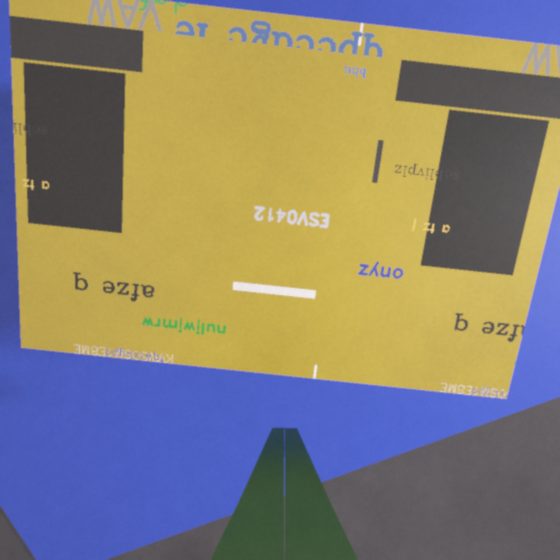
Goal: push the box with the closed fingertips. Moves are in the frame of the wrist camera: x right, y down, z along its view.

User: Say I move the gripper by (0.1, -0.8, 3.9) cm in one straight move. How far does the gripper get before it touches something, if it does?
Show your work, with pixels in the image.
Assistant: Path of the gripper's tip: (284, 433) to (284, 377)
Height above the table: 5.8 cm to 1.8 cm
Nothing is in the way.
Answer: All the way
